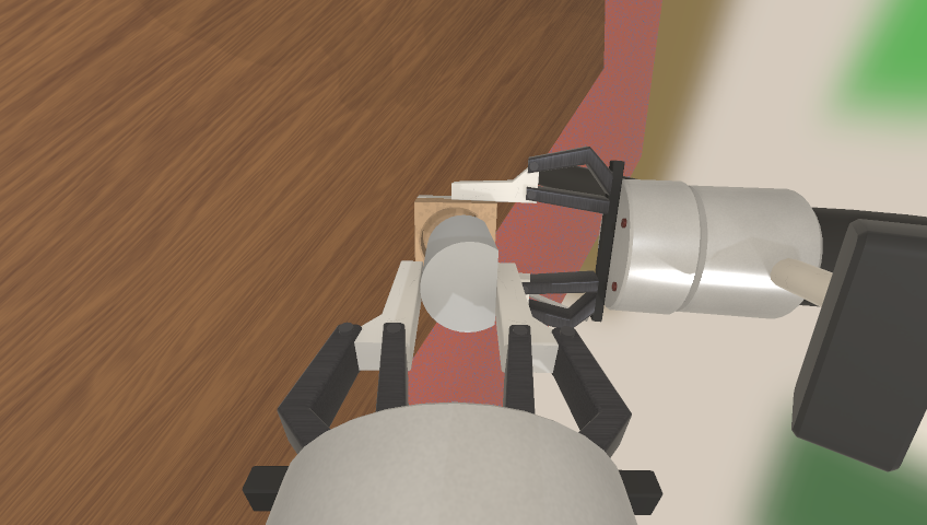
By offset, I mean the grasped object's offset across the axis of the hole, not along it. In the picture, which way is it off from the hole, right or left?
right
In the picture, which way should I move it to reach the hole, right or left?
left
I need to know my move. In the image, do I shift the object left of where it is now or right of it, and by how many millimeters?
Left of it, 4 mm
